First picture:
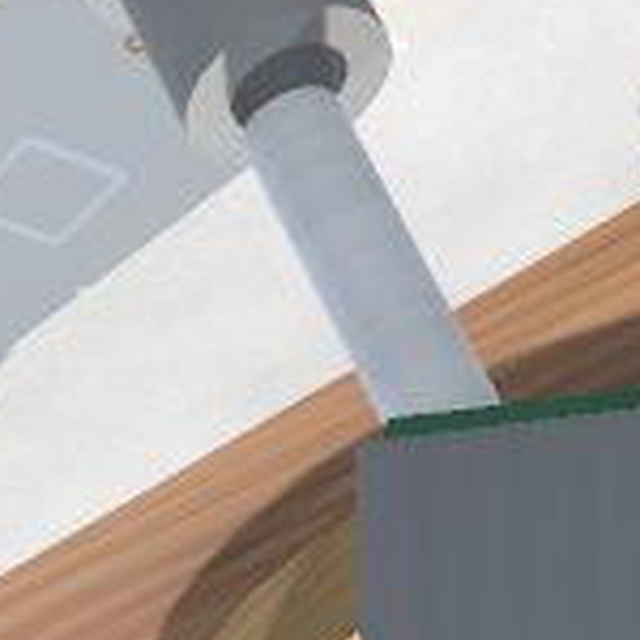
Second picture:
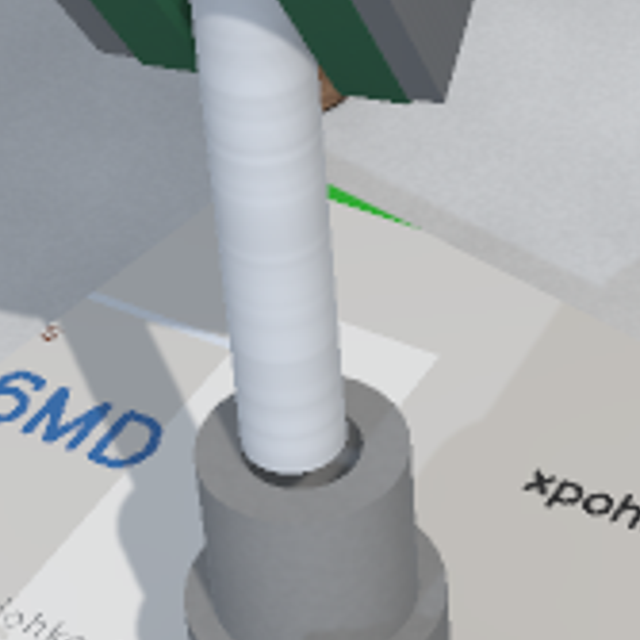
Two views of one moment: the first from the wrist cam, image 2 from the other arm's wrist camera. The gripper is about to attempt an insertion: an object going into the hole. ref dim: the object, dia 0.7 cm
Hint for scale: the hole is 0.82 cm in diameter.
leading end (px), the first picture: (291, 126)
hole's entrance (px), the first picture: (289, 89)
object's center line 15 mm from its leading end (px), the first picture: (384, 304)
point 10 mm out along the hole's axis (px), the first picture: (350, 205)
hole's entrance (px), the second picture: (302, 446)
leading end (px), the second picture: (293, 436)
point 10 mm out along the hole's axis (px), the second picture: (291, 334)
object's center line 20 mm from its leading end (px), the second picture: (271, 200)
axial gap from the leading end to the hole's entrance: 2.1 mm
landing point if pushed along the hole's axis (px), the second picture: (296, 458)
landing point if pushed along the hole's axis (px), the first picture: (279, 102)
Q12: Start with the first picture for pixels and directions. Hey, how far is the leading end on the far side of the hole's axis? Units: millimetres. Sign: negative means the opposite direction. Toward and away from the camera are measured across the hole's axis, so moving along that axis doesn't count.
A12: 0.7
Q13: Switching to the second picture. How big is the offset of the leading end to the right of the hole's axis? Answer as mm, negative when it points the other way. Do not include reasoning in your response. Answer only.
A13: -0.5
